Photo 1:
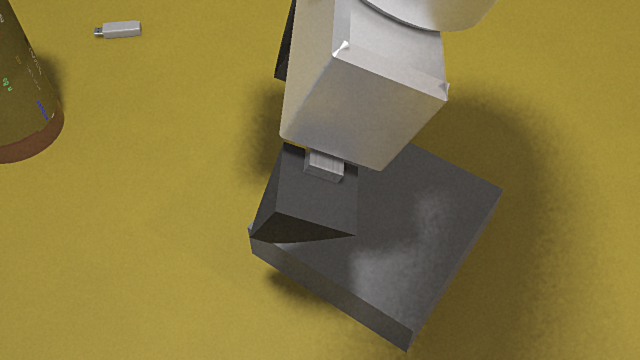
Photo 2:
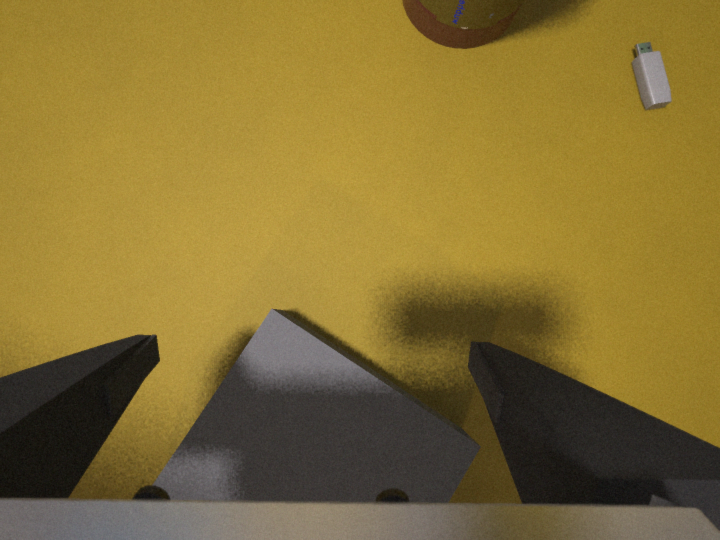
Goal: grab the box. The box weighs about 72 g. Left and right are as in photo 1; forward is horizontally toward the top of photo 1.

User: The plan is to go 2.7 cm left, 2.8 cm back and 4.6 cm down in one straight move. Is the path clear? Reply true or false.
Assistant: true
